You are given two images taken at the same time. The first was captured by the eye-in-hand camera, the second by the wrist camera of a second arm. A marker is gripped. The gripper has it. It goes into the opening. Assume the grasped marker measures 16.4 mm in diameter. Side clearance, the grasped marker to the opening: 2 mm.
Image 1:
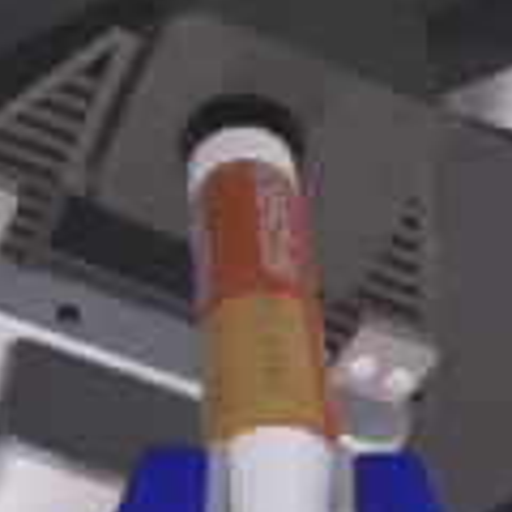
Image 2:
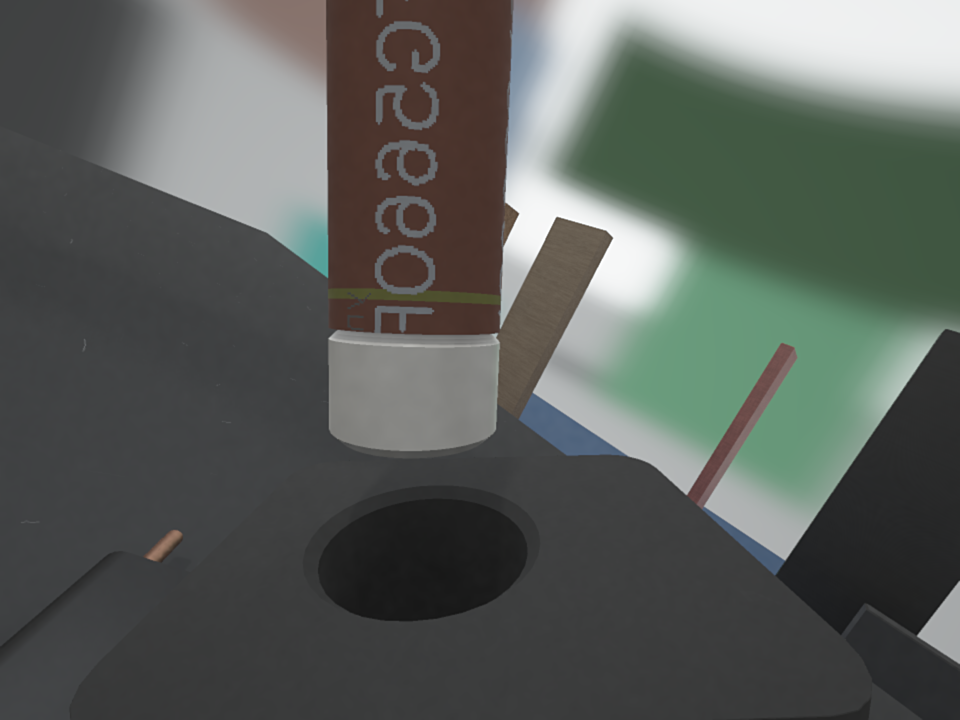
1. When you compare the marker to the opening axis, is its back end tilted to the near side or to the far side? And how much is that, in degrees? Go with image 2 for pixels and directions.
far side, 1°

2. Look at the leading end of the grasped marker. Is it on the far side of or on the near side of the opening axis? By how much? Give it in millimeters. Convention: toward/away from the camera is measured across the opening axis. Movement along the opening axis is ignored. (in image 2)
far side, 2.2 mm

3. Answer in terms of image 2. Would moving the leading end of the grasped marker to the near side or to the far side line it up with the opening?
near side

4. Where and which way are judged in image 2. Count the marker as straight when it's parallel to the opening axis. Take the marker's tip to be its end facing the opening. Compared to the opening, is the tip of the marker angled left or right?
Left.
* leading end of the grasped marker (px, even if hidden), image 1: [241, 170]
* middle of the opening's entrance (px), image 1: [241, 152]
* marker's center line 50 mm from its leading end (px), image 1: [262, 362]
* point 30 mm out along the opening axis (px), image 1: [240, 251]
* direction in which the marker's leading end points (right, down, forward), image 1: [-0.06, -0.54, 0.84]
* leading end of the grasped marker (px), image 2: [415, 433]
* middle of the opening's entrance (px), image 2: [425, 535]
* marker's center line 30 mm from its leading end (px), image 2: [420, 120]
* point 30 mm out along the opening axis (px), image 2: [413, 225]
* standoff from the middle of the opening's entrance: 9.9 mm
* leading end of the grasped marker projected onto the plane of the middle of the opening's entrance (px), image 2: [418, 524]
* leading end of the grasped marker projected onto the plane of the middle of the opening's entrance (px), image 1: [241, 140]

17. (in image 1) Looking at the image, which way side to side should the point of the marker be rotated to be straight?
Right

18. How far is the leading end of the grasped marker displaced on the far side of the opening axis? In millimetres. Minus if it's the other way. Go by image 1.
-2.3

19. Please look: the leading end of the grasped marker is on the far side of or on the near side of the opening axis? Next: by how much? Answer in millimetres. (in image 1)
near side, 2.3 mm
